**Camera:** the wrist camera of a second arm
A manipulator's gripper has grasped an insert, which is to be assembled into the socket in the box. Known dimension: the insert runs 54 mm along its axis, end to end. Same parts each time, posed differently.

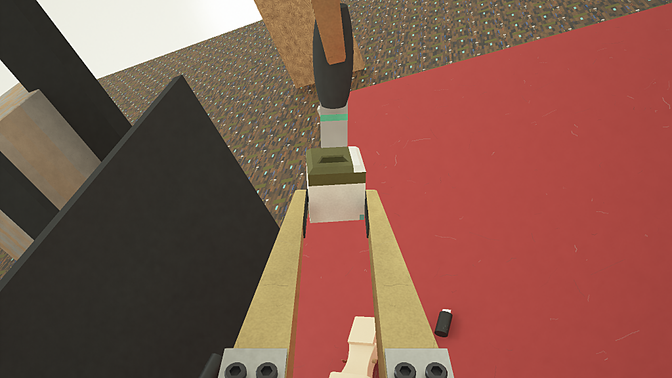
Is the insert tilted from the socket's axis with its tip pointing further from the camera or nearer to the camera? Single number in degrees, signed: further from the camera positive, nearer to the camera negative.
0.0

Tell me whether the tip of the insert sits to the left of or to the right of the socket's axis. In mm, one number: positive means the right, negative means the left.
0.1

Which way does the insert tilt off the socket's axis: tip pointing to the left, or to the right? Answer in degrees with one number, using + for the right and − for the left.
0.0

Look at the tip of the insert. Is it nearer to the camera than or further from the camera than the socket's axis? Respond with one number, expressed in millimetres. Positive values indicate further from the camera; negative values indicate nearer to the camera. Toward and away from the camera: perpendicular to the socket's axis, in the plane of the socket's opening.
0.3

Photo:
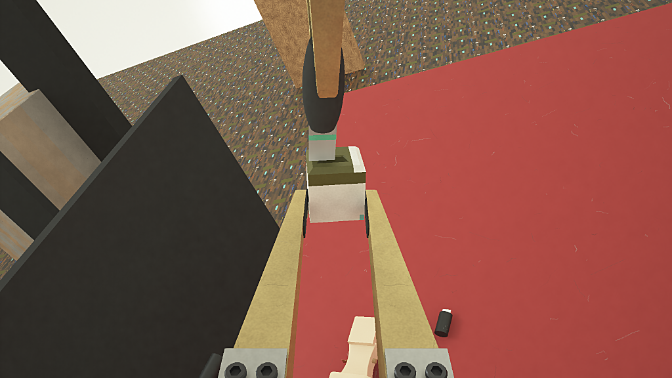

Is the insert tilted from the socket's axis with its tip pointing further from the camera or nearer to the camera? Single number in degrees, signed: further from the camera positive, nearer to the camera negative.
17.1

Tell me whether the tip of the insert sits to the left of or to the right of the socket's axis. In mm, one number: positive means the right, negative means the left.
-5.0

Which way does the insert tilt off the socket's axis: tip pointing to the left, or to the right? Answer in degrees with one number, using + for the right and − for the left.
-2.2

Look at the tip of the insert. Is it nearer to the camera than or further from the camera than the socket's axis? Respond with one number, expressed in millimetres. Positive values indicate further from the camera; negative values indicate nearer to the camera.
-0.3

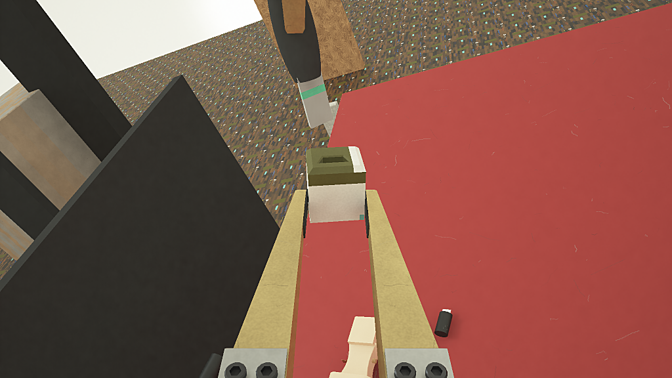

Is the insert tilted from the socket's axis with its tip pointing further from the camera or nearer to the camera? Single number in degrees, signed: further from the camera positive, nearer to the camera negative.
-8.1

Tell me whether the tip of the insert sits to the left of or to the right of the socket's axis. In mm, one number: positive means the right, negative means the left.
-5.3

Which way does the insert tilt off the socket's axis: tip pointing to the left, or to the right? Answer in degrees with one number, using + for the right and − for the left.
13.3

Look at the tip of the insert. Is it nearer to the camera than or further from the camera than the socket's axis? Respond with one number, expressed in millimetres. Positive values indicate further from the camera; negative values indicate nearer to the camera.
-1.8

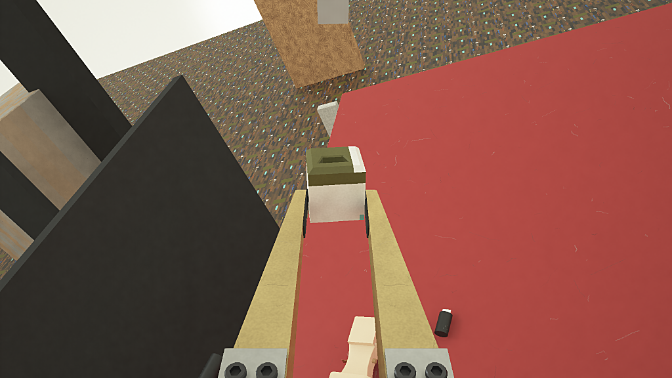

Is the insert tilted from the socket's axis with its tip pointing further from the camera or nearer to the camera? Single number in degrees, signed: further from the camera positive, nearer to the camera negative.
0.0

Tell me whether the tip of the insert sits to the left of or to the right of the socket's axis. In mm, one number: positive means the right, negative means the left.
0.0

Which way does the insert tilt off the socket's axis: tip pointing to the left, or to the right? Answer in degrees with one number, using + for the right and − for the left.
0.0

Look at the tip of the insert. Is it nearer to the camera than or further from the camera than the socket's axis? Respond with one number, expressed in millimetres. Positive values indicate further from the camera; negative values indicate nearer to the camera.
0.0

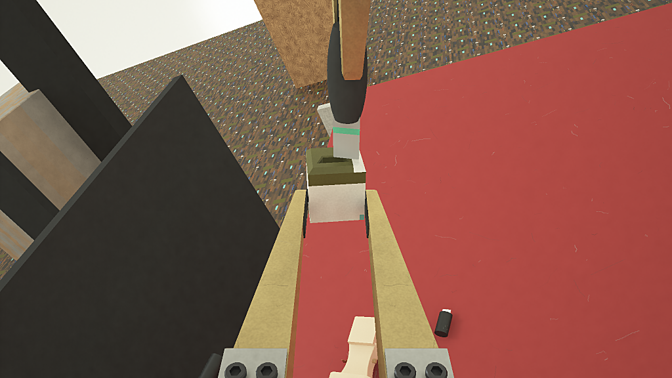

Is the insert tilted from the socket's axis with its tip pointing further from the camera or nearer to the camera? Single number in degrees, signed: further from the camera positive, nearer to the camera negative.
4.9

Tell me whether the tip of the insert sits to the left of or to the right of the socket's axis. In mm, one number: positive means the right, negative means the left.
5.6

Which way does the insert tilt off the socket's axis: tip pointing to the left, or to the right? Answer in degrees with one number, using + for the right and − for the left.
0.4

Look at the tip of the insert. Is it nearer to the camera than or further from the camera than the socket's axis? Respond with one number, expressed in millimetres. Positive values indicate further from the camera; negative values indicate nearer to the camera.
1.1

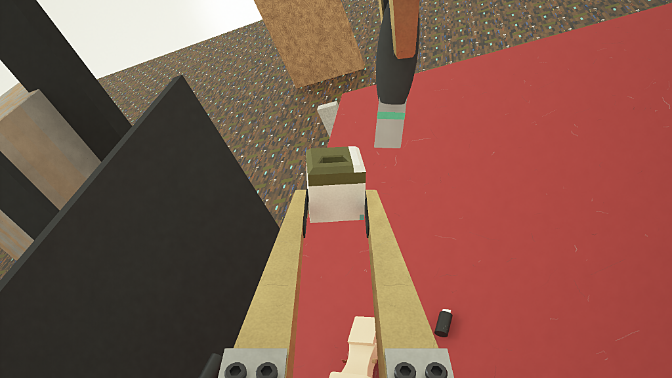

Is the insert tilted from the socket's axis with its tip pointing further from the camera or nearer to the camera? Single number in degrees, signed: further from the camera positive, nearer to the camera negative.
-9.9

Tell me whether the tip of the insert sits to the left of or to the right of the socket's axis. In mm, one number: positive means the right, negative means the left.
21.3

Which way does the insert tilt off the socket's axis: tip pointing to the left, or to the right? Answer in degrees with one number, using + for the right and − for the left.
-3.5

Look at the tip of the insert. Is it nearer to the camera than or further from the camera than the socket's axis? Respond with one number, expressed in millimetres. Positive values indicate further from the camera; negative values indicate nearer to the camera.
-3.1

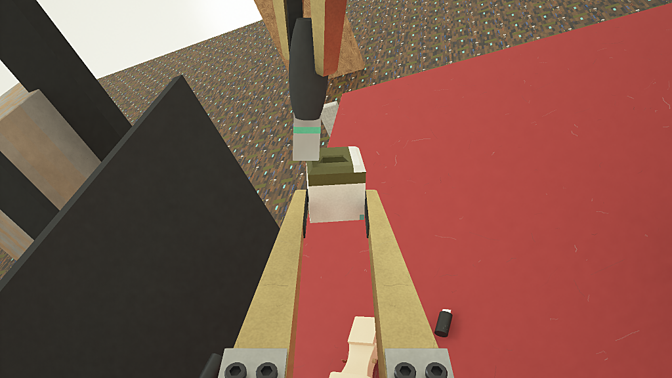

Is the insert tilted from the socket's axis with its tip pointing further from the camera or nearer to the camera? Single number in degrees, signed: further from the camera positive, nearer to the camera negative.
-6.5

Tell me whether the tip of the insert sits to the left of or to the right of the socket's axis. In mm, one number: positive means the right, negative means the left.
-11.6

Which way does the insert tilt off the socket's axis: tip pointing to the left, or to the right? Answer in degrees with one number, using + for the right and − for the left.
-4.1

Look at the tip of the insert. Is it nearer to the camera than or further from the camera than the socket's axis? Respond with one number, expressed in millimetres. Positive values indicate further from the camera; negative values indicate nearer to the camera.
-1.7

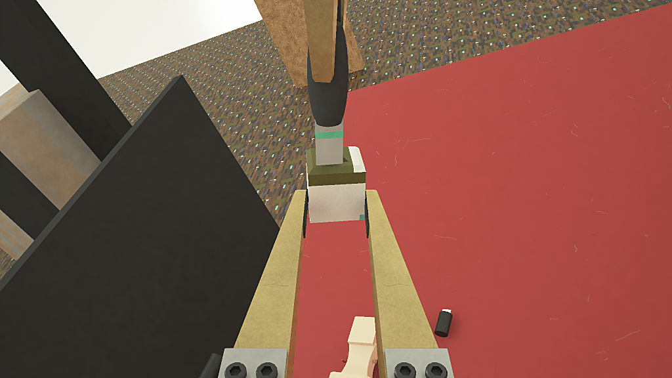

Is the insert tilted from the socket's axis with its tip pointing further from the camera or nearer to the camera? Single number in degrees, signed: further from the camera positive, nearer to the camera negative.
0.0

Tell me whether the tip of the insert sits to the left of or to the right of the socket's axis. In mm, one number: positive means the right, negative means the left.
-1.9

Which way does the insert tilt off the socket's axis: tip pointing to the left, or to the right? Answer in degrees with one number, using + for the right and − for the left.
0.0

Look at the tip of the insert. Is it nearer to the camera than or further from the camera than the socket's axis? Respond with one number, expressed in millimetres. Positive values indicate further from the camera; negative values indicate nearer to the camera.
-5.7
